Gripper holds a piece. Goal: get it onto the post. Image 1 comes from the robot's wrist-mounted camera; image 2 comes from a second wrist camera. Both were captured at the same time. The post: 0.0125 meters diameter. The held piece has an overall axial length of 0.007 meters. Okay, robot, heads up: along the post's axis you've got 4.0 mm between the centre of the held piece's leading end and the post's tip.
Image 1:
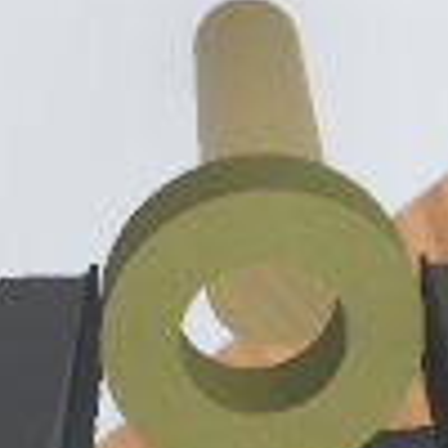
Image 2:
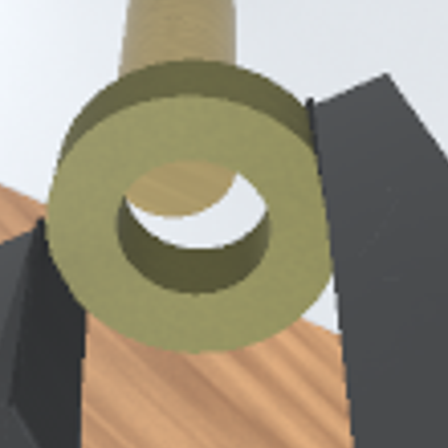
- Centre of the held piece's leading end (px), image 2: (197, 185)
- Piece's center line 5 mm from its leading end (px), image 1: (261, 327)
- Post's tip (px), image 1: (277, 282)
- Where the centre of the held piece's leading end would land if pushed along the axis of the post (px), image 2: (197, 162)
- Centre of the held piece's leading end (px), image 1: (255, 295)
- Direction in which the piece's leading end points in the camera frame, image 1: [-0.10, -0.25, 0.96]
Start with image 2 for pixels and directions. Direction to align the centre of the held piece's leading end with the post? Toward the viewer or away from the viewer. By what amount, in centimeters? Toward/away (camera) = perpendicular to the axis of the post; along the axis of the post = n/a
0.0 cm
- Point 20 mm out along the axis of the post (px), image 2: (165, 287)
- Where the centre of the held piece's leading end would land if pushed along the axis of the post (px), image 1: (253, 271)
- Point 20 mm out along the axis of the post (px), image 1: (295, 419)
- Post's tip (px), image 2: (172, 159)
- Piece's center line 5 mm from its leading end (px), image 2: (194, 216)
